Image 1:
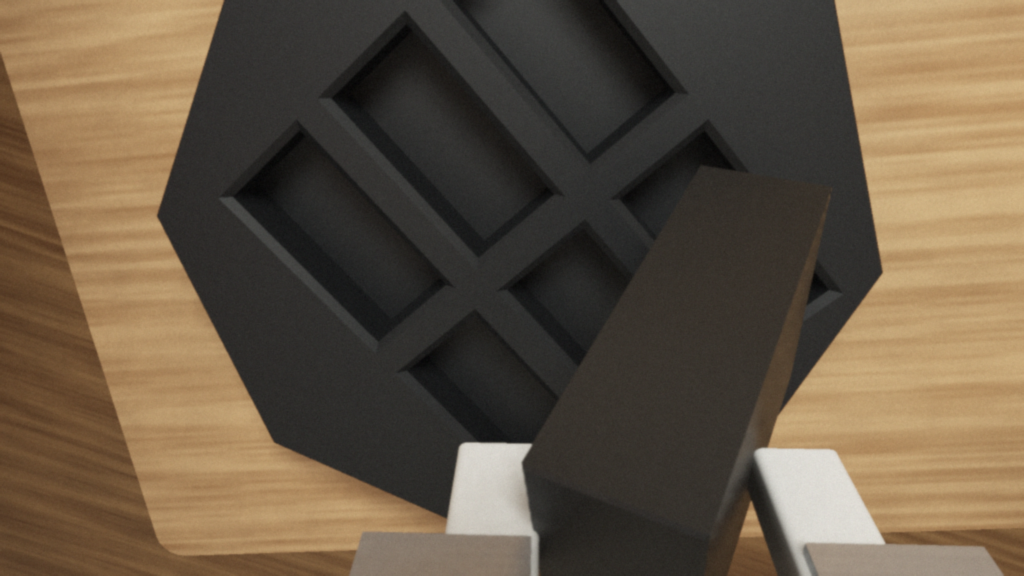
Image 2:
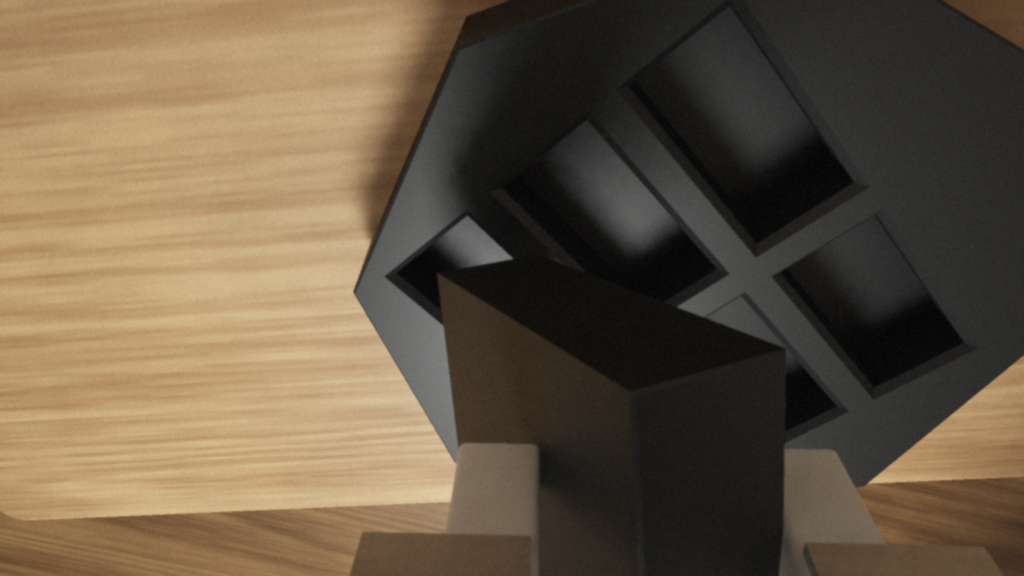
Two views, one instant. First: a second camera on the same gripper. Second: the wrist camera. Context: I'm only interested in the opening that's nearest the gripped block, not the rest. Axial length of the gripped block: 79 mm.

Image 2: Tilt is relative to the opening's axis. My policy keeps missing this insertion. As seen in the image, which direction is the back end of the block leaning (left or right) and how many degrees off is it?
Right, 23.5 degrees

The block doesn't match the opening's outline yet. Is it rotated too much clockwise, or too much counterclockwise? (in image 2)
It's rotated too much clockwise.

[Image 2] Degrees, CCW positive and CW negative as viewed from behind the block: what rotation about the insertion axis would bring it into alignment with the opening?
41.0°

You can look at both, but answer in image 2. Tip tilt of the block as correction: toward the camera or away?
As correction, the tip should be tilted 24.4° toward the camera.
